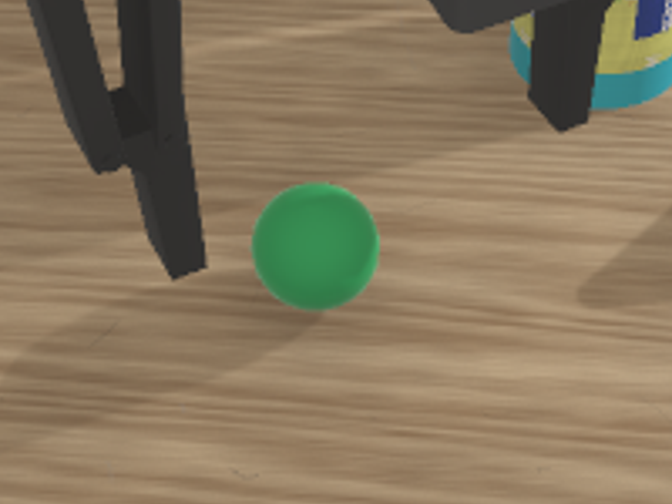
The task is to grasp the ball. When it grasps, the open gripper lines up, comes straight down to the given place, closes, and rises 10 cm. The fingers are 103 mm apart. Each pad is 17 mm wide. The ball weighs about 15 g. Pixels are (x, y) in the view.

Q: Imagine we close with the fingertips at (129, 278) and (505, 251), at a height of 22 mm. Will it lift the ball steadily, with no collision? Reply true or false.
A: true
